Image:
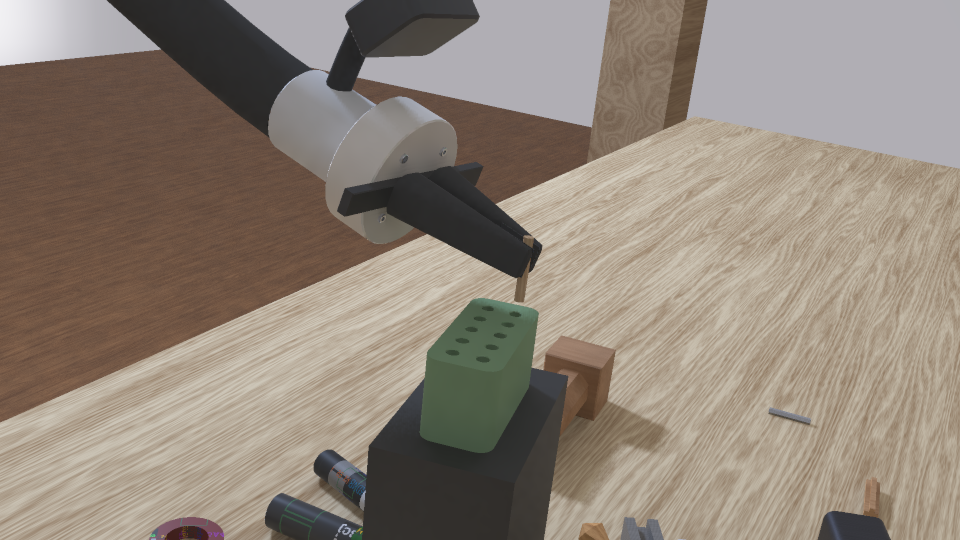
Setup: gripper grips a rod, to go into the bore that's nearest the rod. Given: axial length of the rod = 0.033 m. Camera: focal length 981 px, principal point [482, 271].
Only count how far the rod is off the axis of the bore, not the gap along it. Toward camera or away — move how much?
2.2 mm away from the camera.
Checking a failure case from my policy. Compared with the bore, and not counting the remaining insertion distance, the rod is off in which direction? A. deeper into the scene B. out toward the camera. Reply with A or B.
B
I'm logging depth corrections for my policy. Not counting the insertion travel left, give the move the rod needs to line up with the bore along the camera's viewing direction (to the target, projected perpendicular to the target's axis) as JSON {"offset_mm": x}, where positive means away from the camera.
{"offset_mm": 2.2}
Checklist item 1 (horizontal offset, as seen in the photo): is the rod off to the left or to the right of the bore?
Right
